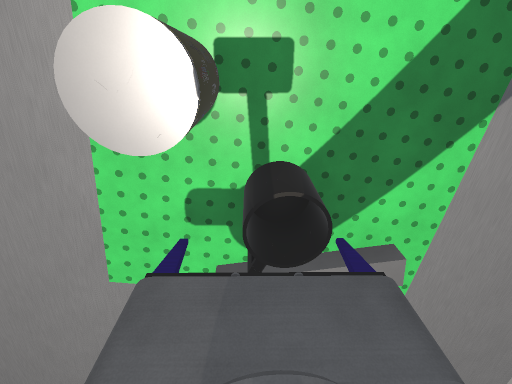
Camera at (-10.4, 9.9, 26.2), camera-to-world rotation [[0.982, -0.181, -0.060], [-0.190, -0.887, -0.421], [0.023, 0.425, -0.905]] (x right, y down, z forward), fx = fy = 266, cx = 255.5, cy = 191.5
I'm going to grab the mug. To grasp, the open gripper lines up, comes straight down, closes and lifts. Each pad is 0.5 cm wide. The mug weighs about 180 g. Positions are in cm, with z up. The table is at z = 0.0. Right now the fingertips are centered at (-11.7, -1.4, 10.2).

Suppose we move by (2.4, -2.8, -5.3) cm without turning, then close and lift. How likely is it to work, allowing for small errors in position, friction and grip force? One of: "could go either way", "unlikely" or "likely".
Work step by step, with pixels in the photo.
Open fingertips: (233, 226) and (346, 226)
Their height above the table: 5.0 cm
Way in: clear.
The fingers overlap it by 2.5 cm from their tips.
Width at the pads: 7.2 cm
Once gripped, the pads press on it about 5° from head-on.
Weight: about 180 g
Center of mass: (278, 212), 0.6 cm horizontally from the middle of where it's gripped
The pads can hold that.
Answer: likely

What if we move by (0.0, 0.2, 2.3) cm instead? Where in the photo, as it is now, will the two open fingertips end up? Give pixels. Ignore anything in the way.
(179, 258) and (345, 258)

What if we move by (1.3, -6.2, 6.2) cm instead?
(217, 380) and (392, 377)

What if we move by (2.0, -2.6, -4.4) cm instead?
(228, 231) and (345, 231)
